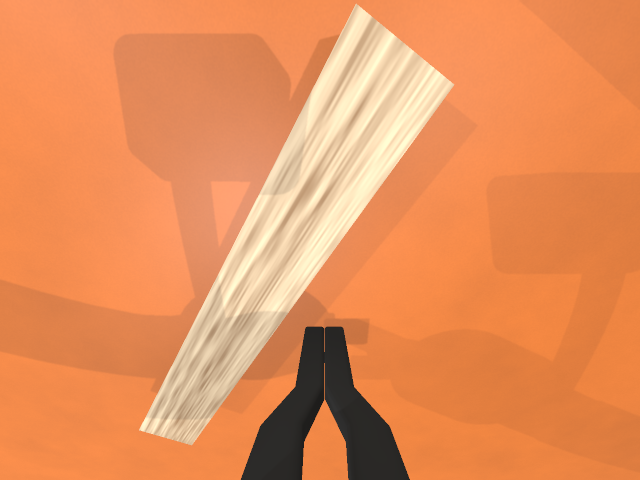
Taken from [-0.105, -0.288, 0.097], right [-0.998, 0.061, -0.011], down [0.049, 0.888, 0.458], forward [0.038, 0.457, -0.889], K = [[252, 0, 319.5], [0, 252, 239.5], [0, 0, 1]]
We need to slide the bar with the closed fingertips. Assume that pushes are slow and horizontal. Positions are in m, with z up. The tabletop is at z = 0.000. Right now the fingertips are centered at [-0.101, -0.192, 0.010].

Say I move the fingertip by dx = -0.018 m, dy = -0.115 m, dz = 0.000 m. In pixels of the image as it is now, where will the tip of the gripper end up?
[369, 29]

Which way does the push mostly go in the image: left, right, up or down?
up

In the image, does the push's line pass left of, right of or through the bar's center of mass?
Right of it

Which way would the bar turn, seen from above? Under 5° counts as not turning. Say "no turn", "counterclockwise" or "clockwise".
counterclockwise
